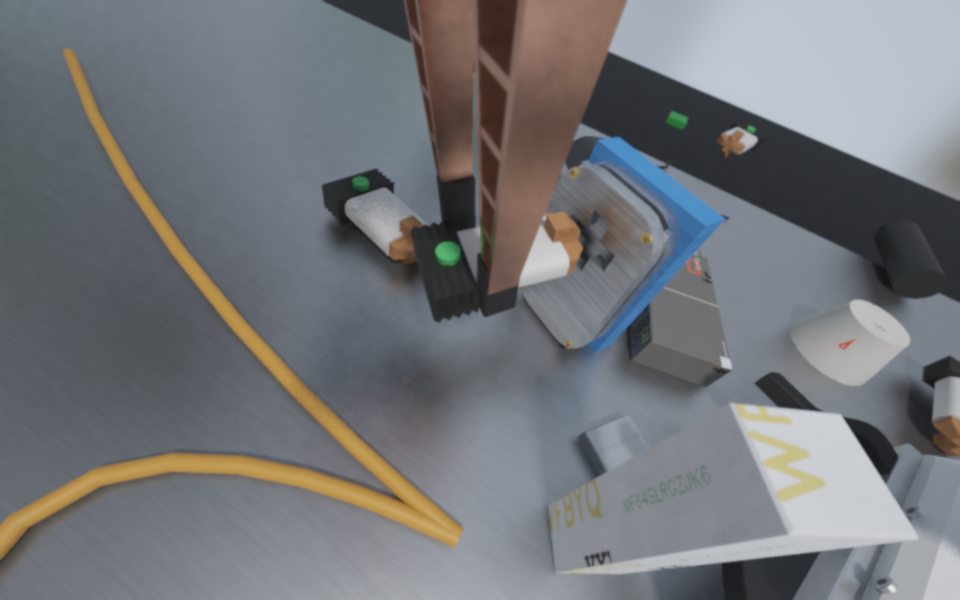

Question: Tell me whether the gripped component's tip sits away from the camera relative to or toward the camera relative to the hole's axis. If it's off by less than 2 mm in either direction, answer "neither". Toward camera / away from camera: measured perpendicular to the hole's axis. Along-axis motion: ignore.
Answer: neither
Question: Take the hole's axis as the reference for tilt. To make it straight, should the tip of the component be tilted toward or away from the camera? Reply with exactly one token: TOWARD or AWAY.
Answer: AWAY
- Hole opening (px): [587, 242]
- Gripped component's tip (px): [574, 239]
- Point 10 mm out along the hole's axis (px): [569, 247]
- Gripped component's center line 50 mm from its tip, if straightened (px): [466, 272]
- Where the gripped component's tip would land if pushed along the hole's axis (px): [584, 236]
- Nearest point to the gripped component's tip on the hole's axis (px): [577, 245]
